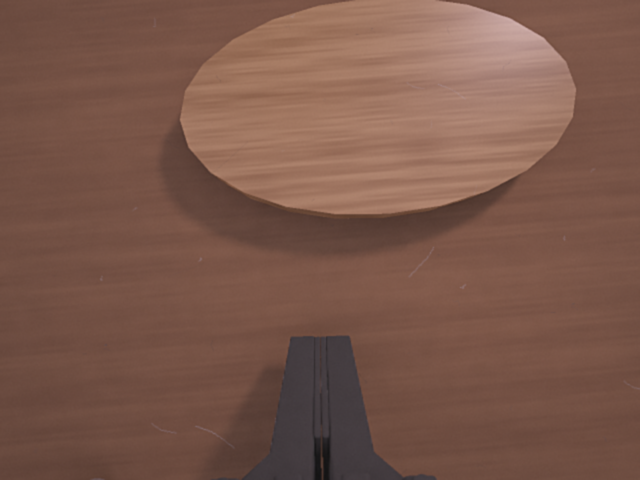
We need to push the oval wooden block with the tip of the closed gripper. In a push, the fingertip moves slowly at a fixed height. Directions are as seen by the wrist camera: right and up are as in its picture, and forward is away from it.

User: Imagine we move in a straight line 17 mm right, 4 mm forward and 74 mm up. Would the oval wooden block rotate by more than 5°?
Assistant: No

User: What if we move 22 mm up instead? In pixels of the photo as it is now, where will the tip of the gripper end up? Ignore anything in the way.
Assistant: (320, 303)

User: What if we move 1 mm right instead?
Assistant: (323, 360)

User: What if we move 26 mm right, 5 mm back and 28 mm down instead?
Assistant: (390, 441)
